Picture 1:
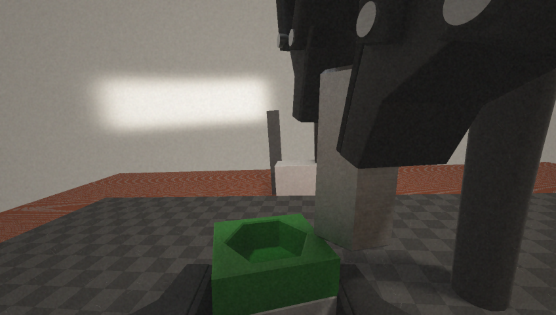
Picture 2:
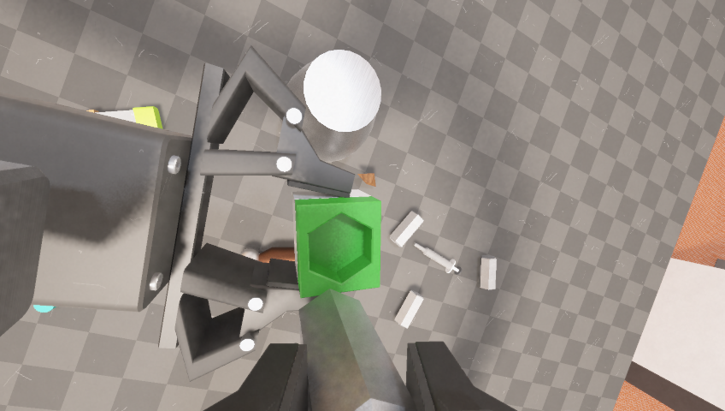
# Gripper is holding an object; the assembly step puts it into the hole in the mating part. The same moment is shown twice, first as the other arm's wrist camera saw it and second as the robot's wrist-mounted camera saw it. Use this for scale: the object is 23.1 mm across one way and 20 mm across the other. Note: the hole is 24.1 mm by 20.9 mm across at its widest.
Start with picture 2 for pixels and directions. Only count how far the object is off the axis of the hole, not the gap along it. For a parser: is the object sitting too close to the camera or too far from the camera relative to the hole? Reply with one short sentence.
It is too far from the camera.

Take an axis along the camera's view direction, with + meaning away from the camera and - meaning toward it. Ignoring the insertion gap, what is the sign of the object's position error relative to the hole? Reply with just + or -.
+

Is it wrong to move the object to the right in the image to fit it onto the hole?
No
